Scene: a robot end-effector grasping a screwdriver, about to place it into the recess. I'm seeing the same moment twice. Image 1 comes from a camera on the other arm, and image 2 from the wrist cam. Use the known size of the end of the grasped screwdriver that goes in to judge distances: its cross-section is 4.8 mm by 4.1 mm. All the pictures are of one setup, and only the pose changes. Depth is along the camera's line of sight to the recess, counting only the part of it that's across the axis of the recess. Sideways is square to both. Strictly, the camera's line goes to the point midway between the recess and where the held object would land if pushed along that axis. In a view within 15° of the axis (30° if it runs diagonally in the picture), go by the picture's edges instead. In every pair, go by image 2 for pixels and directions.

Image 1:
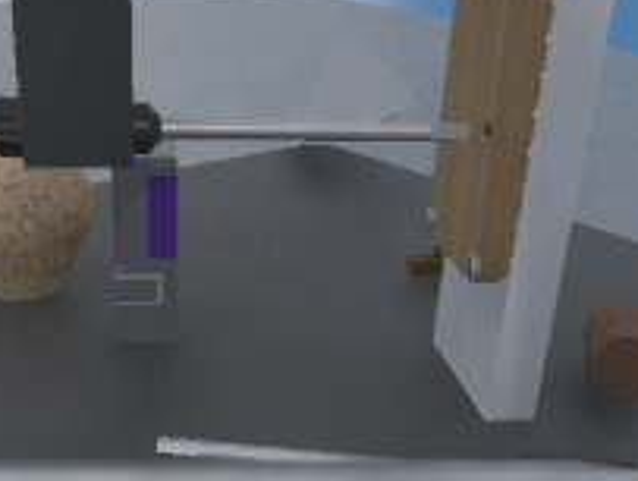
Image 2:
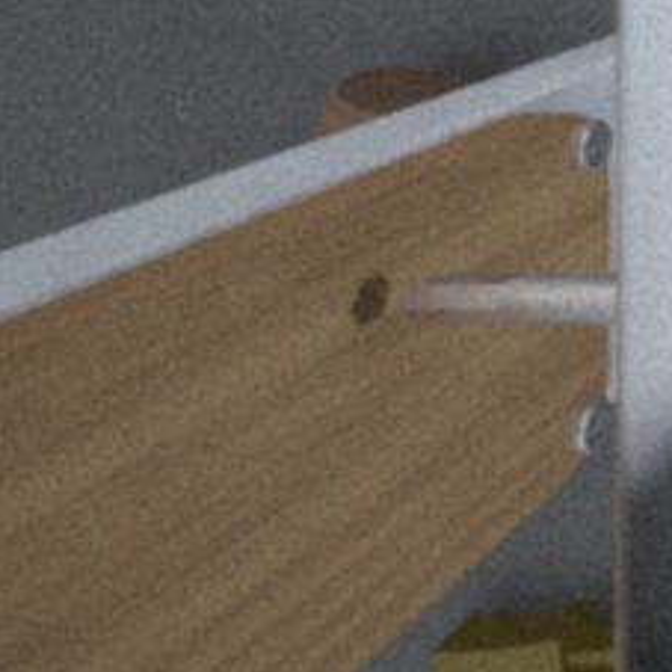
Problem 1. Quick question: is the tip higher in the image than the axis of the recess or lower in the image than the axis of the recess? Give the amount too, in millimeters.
0 mm
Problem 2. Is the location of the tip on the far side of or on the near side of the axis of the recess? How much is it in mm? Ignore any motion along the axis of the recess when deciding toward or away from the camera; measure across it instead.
0 mm

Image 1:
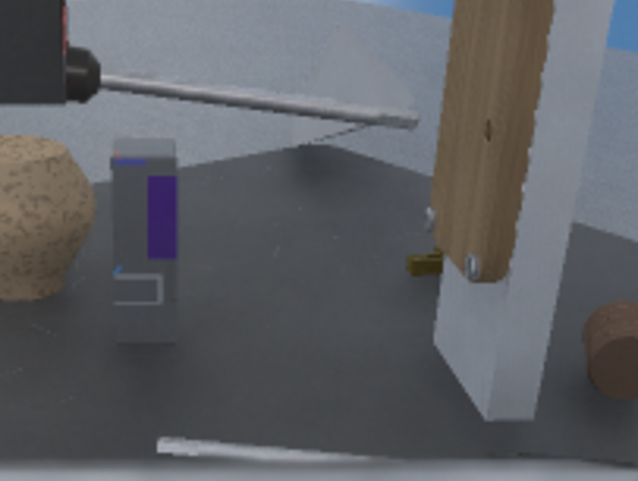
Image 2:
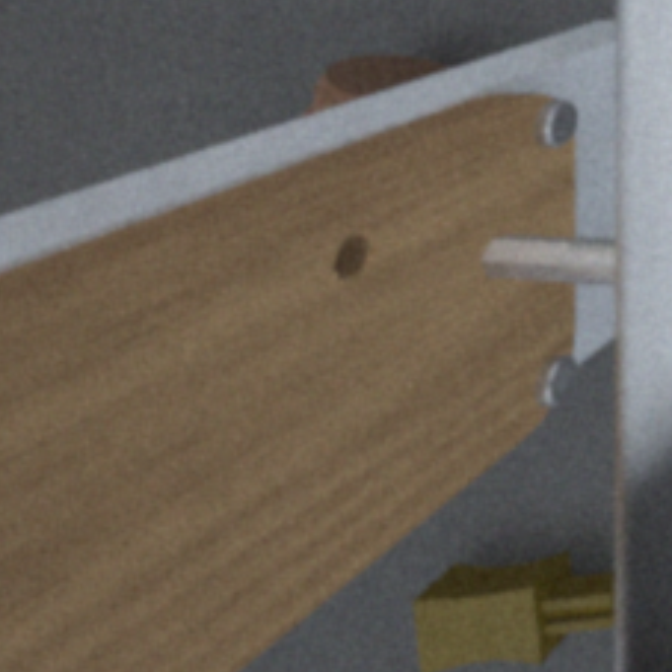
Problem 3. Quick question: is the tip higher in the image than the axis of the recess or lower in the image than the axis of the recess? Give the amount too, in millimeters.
0 mm
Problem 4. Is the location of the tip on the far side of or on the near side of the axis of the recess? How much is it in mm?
Near side, 3 mm
